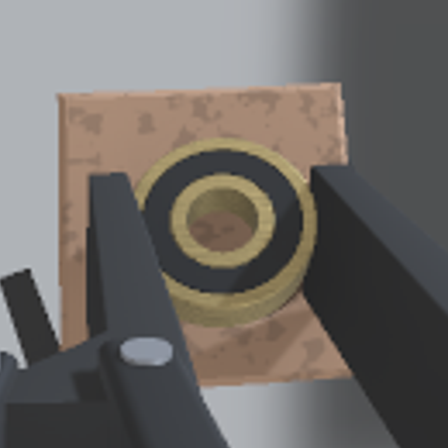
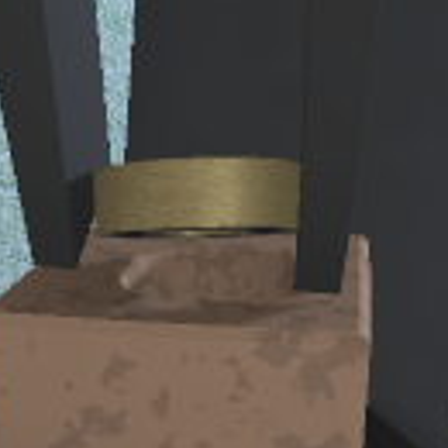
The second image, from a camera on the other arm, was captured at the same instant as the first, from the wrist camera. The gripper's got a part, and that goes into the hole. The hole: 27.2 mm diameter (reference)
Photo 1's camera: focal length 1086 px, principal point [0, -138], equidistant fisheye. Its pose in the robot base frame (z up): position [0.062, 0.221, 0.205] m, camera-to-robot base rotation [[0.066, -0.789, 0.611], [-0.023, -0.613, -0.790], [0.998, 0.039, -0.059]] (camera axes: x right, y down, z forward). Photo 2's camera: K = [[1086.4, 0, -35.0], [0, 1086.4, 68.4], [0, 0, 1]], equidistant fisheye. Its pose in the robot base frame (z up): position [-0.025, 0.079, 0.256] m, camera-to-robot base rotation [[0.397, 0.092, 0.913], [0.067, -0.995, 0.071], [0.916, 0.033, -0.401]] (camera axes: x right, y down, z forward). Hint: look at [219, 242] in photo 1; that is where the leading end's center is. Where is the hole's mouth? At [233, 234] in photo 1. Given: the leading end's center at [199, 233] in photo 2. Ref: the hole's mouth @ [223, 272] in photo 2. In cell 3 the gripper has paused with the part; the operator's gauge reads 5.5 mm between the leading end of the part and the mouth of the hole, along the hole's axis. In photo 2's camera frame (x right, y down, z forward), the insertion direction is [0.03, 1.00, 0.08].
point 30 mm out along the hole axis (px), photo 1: [268, 200]
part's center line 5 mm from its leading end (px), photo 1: [221, 228]
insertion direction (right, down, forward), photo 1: [0.06, 0.47, 0.88]
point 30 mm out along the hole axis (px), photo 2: [223, 38]
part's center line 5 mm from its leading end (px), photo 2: [198, 194]
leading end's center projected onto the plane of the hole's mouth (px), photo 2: [198, 275]
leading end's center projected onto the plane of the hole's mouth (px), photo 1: [215, 247]
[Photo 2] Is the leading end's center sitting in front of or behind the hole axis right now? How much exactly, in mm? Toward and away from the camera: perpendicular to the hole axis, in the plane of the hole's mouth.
in front, 1 mm
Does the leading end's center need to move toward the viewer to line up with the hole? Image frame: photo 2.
no
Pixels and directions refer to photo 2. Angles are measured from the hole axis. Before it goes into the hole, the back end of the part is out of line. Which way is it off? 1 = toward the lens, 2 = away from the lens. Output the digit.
2
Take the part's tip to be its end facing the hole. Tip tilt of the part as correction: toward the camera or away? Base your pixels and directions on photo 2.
As correction, the tip should be tilted 17° away from the camera.
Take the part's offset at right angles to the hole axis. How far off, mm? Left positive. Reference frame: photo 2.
3 mm
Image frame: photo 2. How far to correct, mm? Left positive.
-3 mm
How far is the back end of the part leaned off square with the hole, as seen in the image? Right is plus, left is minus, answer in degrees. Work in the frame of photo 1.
-4°
